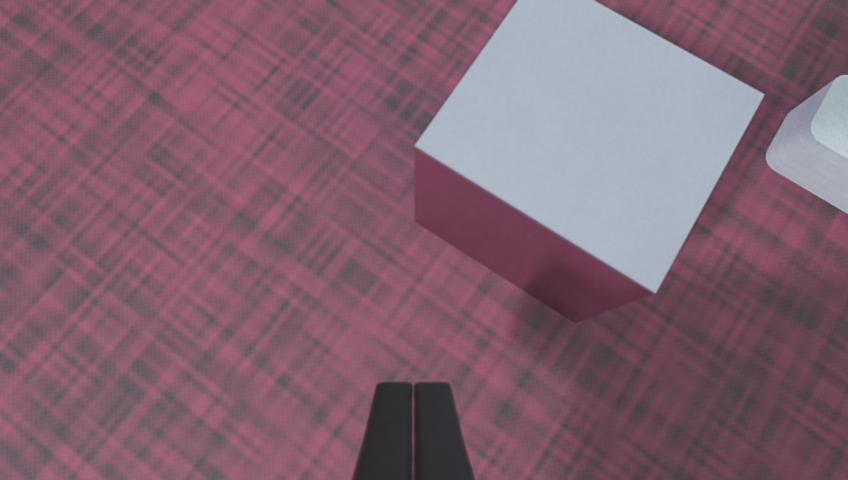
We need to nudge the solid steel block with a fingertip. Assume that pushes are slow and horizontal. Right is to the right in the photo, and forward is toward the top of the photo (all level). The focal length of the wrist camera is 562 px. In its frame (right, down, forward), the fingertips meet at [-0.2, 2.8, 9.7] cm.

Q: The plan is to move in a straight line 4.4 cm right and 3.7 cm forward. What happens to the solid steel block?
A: It slides, and turns counterclockwise by about 35° (seen from above).

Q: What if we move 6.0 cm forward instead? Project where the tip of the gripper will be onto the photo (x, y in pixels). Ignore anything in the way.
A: [414, 90]
